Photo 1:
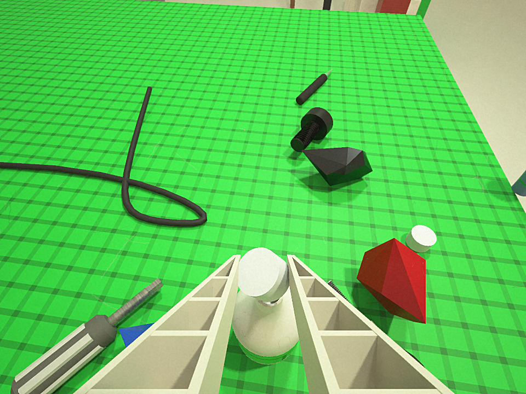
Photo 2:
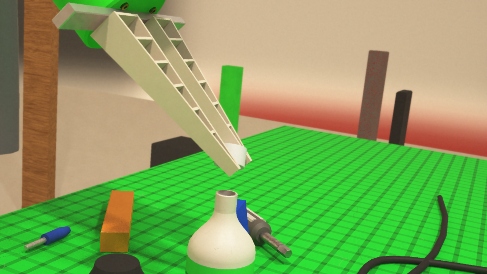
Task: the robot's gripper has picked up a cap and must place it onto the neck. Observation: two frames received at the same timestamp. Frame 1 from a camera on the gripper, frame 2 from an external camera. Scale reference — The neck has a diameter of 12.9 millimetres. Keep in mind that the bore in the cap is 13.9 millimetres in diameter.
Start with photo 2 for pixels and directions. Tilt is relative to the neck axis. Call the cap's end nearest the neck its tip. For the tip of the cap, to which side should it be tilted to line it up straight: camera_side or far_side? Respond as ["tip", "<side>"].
["tip", "far_side"]
